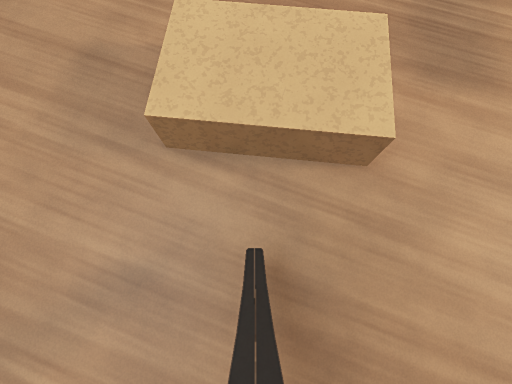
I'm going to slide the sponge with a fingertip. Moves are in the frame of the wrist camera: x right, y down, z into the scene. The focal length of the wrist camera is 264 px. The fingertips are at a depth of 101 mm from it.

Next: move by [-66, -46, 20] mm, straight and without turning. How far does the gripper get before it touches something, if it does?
All the way

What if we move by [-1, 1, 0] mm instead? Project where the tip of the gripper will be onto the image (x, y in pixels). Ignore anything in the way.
[252, 254]

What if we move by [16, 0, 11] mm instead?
[292, 246]

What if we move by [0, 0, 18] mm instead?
[254, 243]

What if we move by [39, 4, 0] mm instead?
[356, 263]

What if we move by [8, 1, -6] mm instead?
[275, 259]
